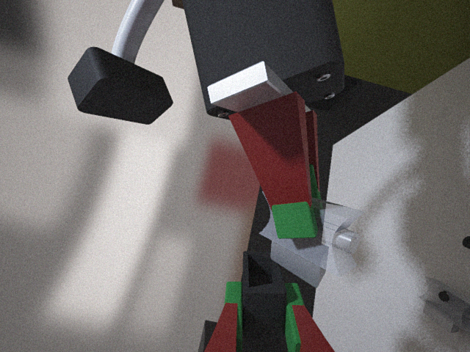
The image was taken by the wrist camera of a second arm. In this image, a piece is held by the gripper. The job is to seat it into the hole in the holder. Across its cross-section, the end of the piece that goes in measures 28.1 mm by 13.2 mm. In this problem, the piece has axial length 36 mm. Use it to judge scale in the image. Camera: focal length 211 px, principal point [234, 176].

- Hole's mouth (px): [261, 268]
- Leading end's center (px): [299, 268]
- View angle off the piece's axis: 59°
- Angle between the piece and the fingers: 17°
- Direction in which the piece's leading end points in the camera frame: [-0.04, 0.99, 0.16]

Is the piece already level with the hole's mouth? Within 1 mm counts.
Yes
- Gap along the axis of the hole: 0.6 mm
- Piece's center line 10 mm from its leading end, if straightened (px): [300, 249]
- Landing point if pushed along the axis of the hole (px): [299, 269]

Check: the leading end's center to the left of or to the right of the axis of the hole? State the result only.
Right

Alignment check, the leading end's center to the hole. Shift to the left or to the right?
Left

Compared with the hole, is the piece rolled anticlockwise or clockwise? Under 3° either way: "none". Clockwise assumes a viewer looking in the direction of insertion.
Anticlockwise

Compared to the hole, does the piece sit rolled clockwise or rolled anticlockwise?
Anticlockwise
